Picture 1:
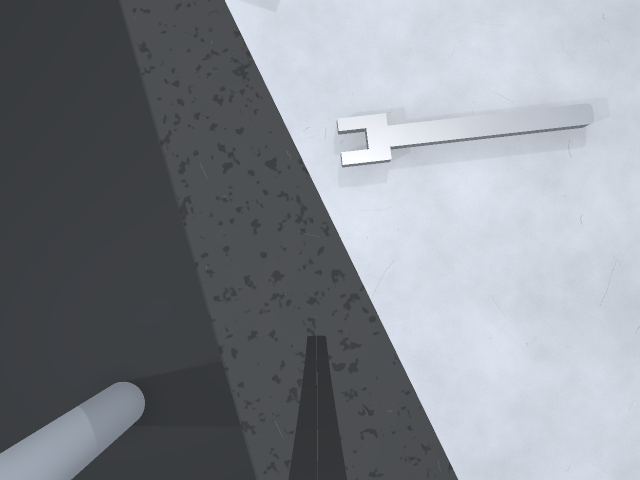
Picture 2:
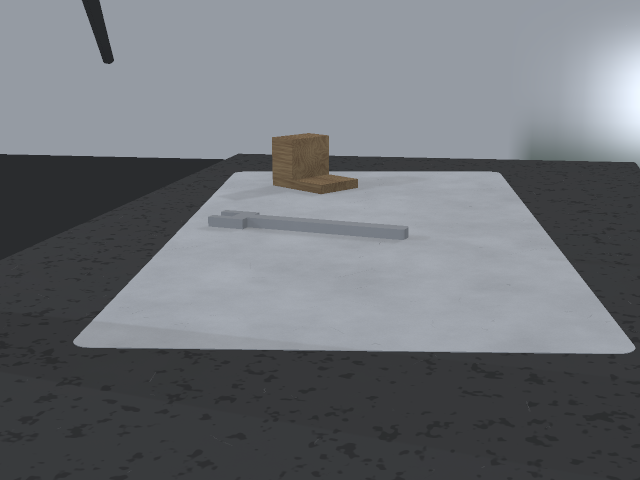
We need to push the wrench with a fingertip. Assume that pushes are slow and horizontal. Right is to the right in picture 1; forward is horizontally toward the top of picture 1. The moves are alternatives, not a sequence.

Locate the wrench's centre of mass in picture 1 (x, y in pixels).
[453, 130]

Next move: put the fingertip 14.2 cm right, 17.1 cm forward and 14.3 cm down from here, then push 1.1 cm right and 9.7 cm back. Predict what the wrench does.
It slides, and turns clockwise by about 35° (seen from above).

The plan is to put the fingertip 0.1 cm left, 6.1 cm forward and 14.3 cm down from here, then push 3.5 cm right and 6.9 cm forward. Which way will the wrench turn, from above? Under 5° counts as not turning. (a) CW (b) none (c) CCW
a

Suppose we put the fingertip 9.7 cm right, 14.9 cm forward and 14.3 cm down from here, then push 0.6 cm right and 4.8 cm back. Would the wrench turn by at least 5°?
Yes

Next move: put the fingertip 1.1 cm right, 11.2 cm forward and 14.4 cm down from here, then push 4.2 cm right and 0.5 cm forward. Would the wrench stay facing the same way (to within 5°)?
Yes

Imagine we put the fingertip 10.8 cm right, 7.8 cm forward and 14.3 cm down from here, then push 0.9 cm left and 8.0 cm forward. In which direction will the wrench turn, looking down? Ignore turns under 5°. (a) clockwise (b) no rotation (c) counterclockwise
c

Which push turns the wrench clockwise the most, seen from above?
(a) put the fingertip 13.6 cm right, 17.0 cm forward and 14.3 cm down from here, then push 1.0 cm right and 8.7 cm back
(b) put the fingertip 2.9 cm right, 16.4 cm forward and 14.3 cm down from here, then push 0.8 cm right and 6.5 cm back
(a)

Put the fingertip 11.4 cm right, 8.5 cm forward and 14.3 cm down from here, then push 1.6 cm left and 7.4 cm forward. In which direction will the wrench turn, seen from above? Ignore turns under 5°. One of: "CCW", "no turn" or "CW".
CCW

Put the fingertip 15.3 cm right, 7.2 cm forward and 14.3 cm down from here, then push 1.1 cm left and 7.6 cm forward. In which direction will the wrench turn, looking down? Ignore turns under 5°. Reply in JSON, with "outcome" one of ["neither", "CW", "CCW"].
{"outcome": "CCW"}

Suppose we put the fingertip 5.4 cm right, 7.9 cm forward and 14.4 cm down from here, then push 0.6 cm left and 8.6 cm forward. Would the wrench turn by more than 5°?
Yes

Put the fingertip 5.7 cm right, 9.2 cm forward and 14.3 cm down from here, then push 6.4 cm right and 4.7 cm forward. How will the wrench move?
It slides along with almost no turn.

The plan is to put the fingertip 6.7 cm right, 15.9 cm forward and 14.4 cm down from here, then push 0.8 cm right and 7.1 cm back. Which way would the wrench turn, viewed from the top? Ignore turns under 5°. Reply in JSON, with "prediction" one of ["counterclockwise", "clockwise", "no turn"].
{"prediction": "counterclockwise"}
